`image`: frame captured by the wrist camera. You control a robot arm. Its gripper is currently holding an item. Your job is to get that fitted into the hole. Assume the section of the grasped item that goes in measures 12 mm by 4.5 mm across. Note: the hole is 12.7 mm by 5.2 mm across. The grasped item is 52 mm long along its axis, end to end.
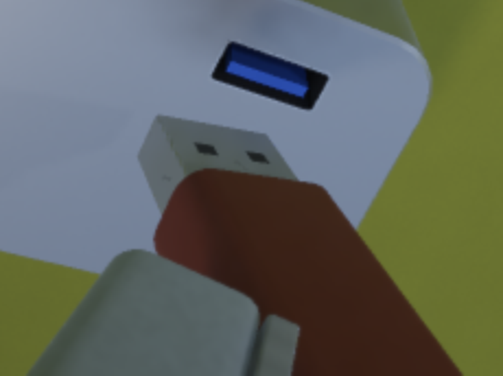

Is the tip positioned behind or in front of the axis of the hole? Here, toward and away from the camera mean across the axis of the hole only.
in front

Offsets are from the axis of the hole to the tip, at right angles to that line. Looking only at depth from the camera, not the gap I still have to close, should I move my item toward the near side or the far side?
Toward the far side.

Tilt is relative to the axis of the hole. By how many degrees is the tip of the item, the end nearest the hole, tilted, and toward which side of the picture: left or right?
18° to the left

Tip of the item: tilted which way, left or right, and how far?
18° to the left

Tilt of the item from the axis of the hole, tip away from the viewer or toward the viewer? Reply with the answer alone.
away

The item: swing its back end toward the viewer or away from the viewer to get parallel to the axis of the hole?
away
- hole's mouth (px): (271, 76)
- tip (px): (204, 144)
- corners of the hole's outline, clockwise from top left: (229, 39), (331, 75), (310, 111), (209, 78)
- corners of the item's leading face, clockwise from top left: (155, 112), (267, 133), (248, 174), (135, 157)
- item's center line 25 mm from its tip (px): (302, 320)

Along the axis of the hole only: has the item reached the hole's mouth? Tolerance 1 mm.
no
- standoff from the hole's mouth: 13 mm
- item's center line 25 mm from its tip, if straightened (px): (190, 370)
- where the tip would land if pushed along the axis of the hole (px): (208, 74)
